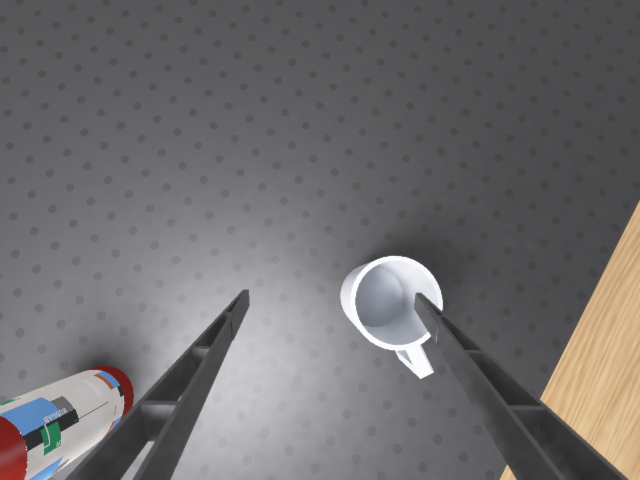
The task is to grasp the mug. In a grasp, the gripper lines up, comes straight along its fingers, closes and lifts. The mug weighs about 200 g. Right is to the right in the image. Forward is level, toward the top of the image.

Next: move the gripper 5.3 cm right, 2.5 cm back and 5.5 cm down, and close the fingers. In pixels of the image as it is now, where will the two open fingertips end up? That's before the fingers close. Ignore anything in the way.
(328, 325) and (457, 327)

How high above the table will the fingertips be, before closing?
7.5 cm

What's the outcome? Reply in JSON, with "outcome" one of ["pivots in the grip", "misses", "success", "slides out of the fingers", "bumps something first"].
{"outcome": "success"}
